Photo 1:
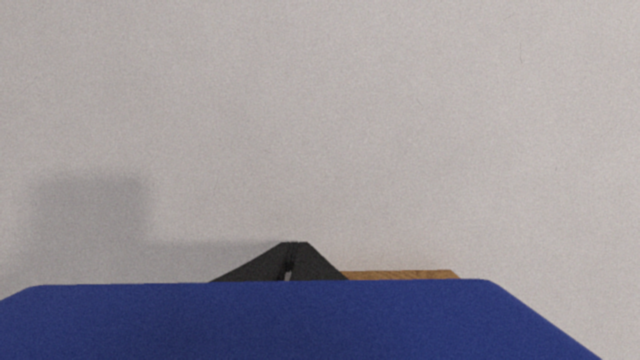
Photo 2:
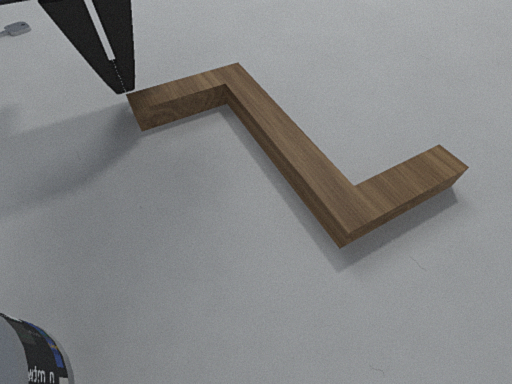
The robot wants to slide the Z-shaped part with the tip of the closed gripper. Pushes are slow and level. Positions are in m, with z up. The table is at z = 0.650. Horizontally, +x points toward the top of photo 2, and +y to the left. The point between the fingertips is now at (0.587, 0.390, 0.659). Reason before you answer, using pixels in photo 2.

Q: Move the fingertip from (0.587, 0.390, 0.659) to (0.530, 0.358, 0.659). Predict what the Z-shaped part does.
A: Center of mass: (279, 137)
Path: (125, 91) to (150, 145)
Looking along the push, its line passes 0.077 m right of the center of mass.
Pushing on the right turns it counterclockwise.
Answer: It slides, and turns counterclockwise by about 15° (seen from above).
